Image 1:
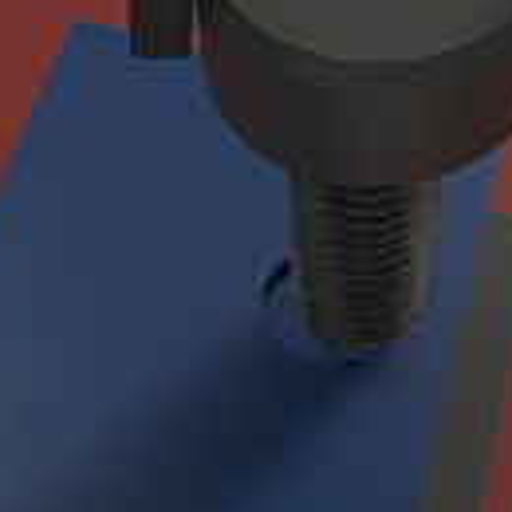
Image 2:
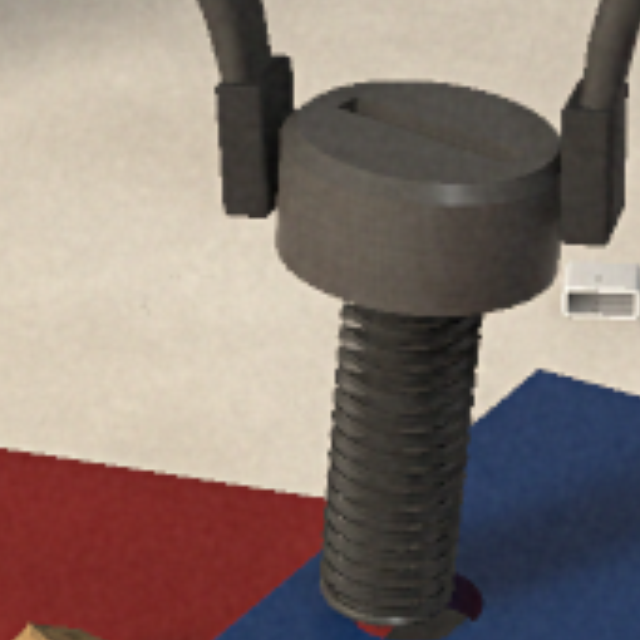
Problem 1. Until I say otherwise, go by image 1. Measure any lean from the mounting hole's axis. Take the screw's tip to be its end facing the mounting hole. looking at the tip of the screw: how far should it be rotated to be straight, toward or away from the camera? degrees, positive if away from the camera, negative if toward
-2°
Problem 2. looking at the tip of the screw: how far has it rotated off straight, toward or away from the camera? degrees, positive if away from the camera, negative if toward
+2°
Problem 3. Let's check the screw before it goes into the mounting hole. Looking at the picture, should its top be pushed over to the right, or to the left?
Right
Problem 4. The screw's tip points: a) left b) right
b
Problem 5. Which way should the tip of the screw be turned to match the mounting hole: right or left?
Left
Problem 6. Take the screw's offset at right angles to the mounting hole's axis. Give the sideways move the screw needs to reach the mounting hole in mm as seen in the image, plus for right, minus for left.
-4.0 mm
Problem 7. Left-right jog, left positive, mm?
4.0 mm
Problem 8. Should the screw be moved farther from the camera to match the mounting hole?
No
